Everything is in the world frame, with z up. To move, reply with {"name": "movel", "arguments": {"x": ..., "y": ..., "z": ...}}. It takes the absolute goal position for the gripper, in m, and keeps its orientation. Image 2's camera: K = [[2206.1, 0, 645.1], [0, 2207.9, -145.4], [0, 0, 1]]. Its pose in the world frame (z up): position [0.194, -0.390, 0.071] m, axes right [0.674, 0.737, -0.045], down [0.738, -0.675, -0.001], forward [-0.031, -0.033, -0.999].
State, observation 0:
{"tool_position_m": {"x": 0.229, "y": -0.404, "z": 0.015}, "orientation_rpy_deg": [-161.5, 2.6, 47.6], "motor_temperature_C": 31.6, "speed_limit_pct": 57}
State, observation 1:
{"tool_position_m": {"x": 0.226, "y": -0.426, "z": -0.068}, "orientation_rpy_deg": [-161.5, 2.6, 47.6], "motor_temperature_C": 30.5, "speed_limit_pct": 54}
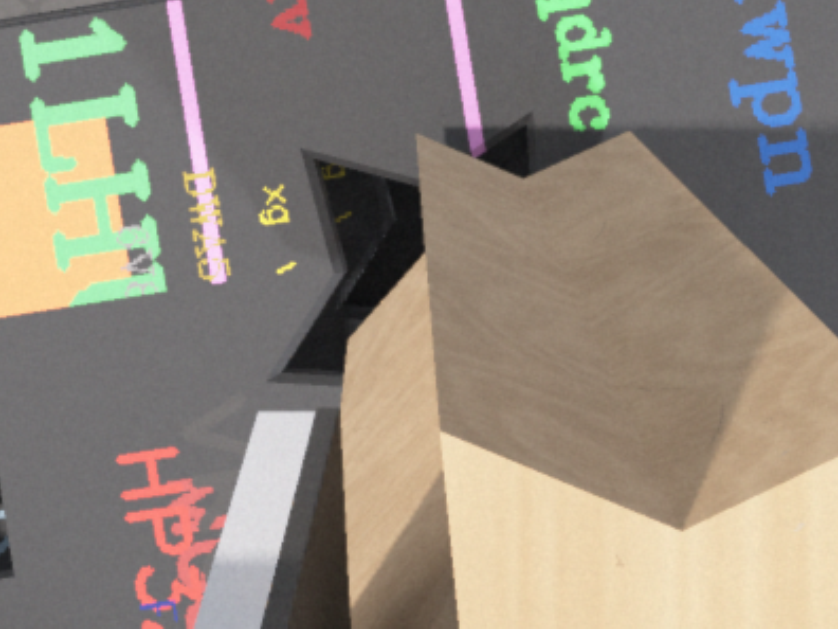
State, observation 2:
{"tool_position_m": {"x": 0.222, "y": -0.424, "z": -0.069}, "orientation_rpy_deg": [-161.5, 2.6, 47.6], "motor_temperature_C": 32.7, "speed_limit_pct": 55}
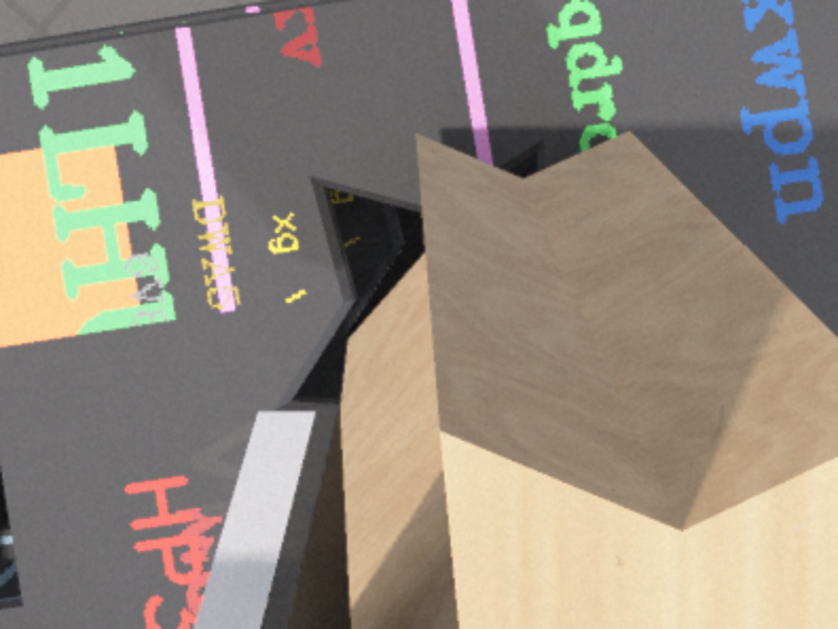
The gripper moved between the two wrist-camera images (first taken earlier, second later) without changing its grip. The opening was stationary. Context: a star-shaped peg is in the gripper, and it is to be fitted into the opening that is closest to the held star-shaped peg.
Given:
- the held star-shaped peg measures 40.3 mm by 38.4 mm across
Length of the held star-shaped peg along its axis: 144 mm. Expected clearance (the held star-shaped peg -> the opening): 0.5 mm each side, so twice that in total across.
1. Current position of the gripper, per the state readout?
{"x": 0.222, "y": -0.424, "z": -0.069}
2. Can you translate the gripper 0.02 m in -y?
{"name": "movel", "arguments": {"x": 0.222, "y": -0.444, "z": -0.069}}
